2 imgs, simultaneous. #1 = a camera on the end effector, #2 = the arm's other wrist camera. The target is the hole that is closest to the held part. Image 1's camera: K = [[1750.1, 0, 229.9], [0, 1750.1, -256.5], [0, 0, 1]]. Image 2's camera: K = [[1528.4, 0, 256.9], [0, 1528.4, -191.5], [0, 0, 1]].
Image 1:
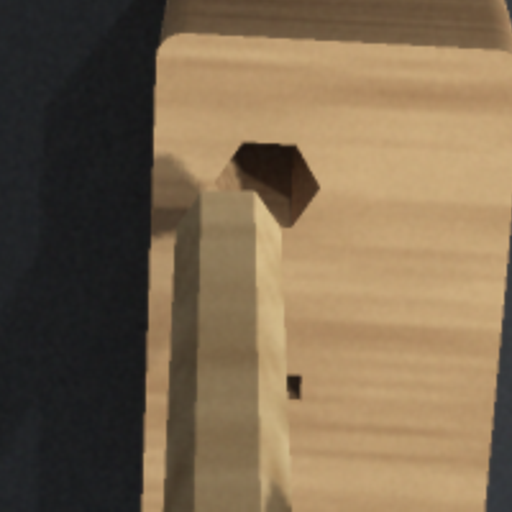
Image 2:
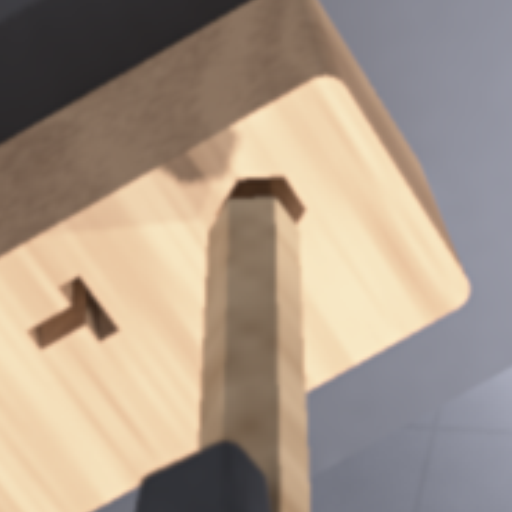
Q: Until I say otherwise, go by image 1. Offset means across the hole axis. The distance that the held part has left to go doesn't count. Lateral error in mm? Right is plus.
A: -3.4 mm

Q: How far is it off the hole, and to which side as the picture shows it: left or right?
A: 3.4 mm to the left

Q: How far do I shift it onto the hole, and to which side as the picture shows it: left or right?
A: 3.4 mm to the right

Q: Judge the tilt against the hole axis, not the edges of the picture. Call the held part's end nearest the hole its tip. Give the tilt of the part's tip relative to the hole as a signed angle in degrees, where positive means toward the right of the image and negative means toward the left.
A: -2.7°

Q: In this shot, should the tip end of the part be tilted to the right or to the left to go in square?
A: It should be tilted to the right.

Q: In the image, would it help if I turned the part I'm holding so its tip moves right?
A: Yes

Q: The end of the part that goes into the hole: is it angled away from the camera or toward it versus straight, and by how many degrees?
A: Toward the camera, 8.6°

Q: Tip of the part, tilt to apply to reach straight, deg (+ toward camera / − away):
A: -8.6°
